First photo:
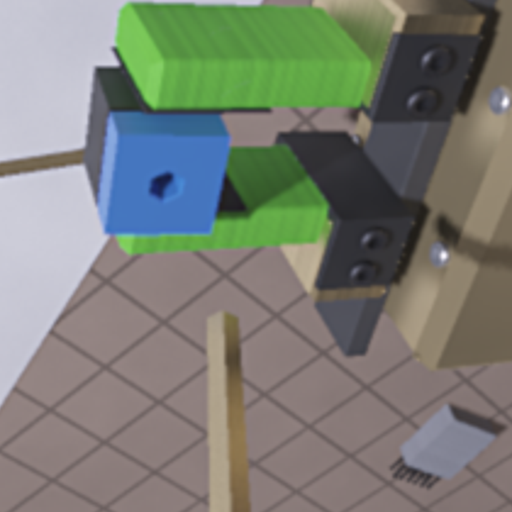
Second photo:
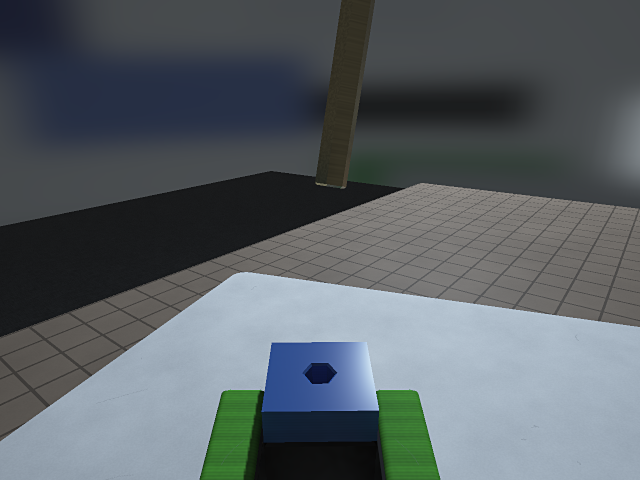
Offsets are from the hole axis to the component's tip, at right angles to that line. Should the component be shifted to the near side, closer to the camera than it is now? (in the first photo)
No
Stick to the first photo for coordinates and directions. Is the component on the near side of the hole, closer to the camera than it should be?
Yes
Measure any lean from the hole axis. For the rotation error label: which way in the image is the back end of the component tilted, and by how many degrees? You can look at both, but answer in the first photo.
Left, 10°
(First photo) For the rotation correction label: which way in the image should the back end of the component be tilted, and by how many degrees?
Right, 10°
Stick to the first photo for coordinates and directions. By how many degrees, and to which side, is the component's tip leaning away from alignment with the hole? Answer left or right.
10 degrees, right
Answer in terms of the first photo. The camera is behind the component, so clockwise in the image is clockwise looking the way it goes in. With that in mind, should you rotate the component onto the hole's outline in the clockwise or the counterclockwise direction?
Rotate it in the clockwise direction.
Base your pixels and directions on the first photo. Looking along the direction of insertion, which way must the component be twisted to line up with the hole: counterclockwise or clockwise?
clockwise
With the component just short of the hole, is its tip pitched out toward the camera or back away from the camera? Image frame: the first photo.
Back away from the camera
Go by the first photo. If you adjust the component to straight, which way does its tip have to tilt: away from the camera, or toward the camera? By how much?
Toward the camera, 15 degrees
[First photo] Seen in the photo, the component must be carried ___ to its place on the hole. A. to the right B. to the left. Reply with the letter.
B
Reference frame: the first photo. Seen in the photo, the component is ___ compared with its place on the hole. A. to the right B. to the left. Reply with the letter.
A
